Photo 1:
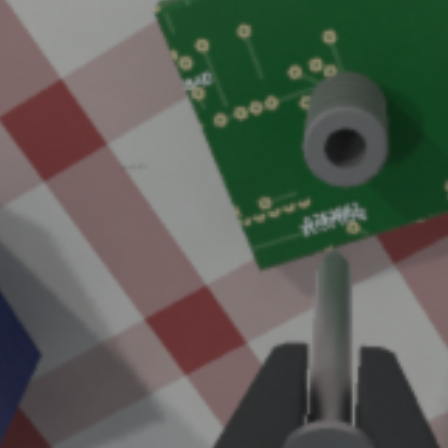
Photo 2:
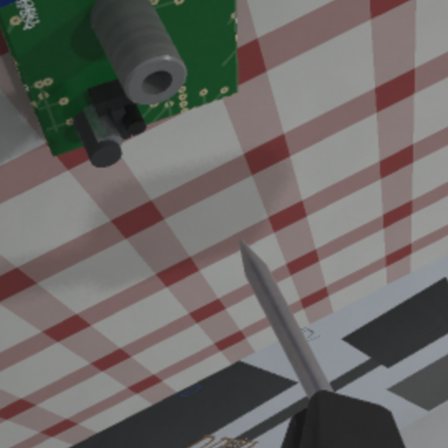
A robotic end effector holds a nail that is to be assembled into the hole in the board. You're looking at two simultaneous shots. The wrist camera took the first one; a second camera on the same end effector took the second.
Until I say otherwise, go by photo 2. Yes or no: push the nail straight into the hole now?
Yes. It's lined up and straight, so guide it straight in.
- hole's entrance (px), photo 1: (345, 148)
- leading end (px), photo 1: (334, 251)
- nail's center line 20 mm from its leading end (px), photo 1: (332, 350)
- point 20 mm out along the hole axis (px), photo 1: (342, 216)
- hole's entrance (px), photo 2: (157, 82)
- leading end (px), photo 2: (240, 240)
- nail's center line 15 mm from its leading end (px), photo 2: (289, 335)
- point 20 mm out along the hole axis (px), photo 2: (213, 192)
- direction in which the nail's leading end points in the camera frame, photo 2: [-0.45, -0.85, 0.27]
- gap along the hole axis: 28.5 mm
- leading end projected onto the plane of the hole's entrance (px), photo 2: (157, 80)
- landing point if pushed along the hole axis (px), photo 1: (340, 148)
